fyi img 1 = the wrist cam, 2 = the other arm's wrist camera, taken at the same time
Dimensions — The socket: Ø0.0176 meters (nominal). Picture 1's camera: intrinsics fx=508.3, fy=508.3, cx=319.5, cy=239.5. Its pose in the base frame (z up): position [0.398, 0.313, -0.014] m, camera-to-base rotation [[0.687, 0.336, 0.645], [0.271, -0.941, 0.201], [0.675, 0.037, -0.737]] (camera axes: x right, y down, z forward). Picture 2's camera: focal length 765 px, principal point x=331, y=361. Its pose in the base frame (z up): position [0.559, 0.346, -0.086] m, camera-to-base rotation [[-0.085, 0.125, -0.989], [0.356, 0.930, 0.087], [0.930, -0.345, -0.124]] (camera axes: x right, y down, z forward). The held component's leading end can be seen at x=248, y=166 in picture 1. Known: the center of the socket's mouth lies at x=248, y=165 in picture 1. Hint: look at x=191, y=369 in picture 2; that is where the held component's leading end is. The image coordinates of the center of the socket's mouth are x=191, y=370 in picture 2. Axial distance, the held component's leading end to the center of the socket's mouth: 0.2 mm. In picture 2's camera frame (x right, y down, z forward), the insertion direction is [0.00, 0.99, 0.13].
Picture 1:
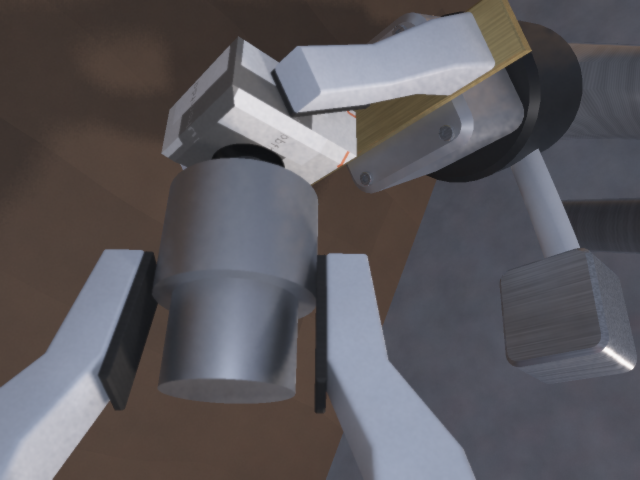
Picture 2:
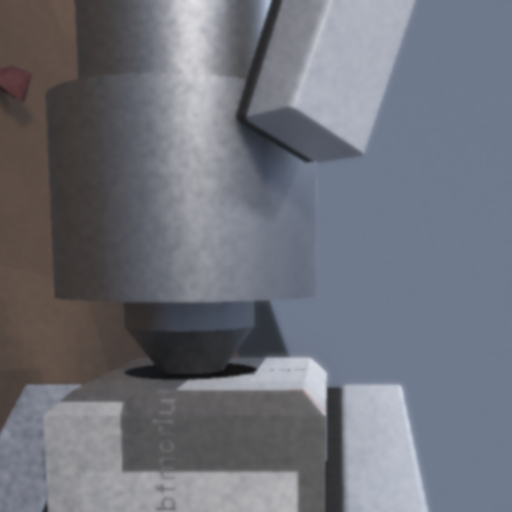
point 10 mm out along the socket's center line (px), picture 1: x=245, y=201
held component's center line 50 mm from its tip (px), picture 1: x=228, y=378
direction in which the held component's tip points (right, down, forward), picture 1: [0.01, -0.89, 0.45]
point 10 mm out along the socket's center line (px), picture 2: x=189, y=295
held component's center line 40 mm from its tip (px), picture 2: x=184, y=58
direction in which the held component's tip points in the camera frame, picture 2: [0.00, 0.99, 0.13]
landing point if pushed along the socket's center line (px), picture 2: x=191, y=370
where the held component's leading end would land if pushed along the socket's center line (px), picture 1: x=248, y=165
